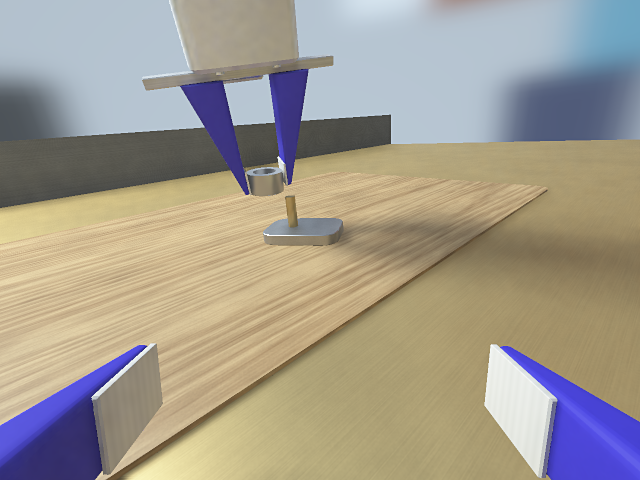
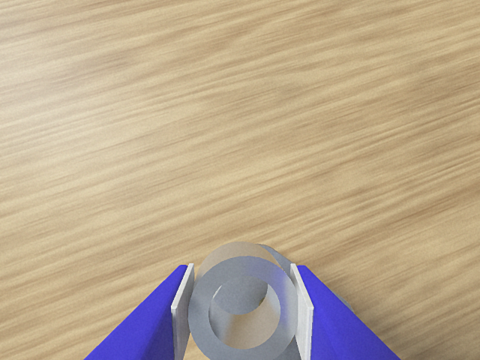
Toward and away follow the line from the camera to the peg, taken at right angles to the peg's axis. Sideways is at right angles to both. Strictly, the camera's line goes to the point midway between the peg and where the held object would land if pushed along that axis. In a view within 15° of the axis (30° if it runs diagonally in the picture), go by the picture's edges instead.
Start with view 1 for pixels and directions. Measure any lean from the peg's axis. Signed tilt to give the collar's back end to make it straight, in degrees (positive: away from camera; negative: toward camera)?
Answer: +6°
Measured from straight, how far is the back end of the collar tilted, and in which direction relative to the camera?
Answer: 6°, toward the camera
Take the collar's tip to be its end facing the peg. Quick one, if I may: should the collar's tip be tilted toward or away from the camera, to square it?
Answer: Toward
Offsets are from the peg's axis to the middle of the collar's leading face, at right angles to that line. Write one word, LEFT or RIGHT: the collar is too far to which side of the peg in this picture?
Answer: LEFT
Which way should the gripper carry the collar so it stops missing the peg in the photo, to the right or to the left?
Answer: It should carry it to the right.
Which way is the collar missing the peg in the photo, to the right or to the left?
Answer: It's missing it to the left.
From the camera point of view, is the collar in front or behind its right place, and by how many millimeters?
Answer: Behind, 13.3 mm
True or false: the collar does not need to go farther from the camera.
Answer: True
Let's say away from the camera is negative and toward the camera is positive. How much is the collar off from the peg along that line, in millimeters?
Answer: -13.3 mm
